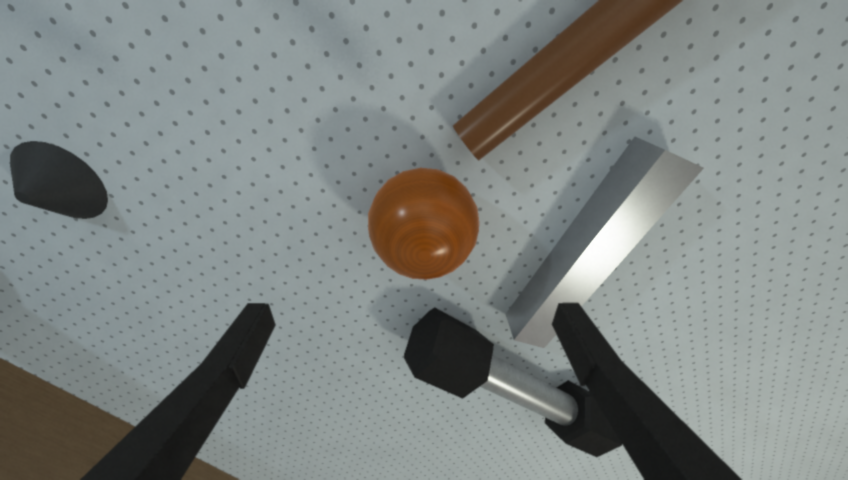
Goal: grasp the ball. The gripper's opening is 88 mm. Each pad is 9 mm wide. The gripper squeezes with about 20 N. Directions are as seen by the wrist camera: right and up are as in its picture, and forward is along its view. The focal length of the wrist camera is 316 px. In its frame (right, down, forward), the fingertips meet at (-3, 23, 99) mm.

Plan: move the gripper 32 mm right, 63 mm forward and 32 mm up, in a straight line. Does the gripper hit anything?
Yes.

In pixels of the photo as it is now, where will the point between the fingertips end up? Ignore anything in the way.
(480, 221)

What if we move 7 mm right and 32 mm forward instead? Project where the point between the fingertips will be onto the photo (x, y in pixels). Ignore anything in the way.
(434, 295)

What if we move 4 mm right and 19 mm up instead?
(426, 253)

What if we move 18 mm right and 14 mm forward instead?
(467, 304)

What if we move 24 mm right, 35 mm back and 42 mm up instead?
(531, 144)
